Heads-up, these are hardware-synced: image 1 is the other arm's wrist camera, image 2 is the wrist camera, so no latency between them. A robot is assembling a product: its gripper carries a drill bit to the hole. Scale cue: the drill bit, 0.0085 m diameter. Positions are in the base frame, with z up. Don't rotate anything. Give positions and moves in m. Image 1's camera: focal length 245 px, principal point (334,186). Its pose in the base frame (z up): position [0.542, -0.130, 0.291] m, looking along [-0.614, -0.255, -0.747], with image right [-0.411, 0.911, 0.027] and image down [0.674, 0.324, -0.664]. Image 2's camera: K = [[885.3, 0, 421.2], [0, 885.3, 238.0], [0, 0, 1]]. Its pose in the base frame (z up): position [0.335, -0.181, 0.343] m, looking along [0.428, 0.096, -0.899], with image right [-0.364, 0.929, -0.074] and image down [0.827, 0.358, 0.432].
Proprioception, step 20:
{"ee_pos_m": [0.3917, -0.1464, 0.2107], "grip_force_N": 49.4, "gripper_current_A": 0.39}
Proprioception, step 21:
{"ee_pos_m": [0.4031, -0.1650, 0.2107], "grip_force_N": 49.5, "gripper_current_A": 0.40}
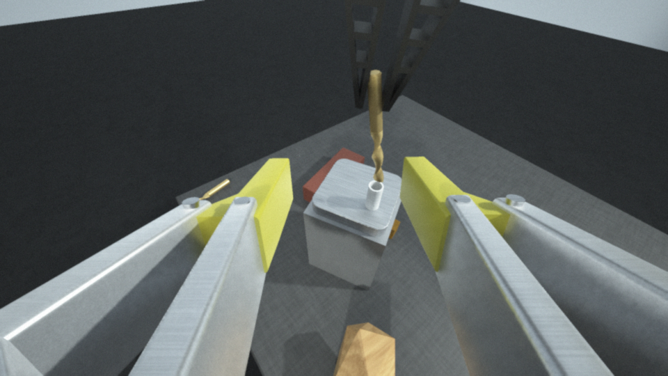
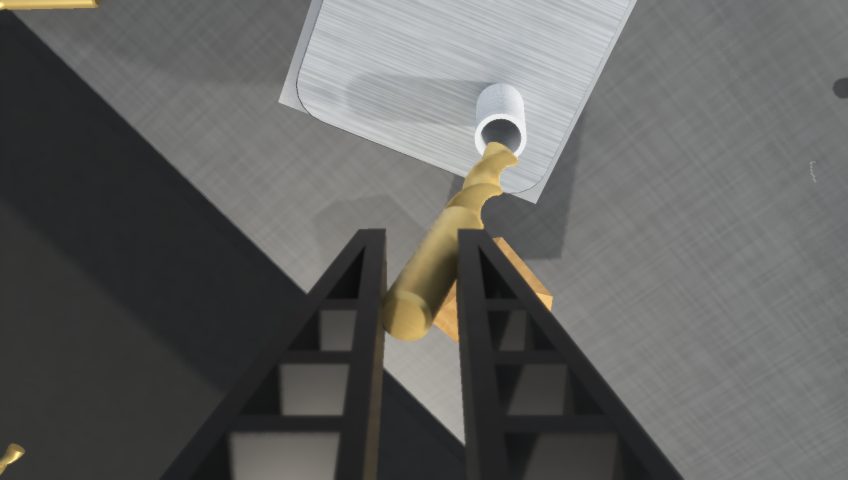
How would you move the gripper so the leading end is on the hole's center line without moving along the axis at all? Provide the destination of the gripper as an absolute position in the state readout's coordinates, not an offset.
[0.4024, -0.1658, 0.2107]
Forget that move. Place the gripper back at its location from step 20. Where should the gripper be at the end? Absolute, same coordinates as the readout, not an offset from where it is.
[0.3917, -0.1464, 0.2107]
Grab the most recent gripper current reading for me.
0.40 A
